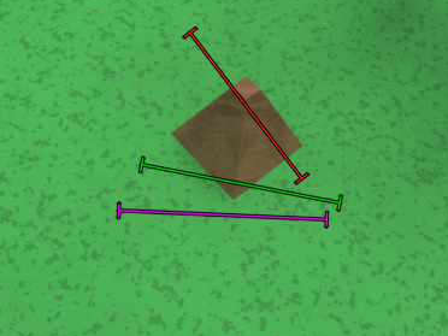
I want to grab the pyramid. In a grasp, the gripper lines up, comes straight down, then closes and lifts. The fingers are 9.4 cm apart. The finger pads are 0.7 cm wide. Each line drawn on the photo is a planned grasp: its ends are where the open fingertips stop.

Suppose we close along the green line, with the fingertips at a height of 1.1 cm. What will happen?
It slips out as the fingers close.
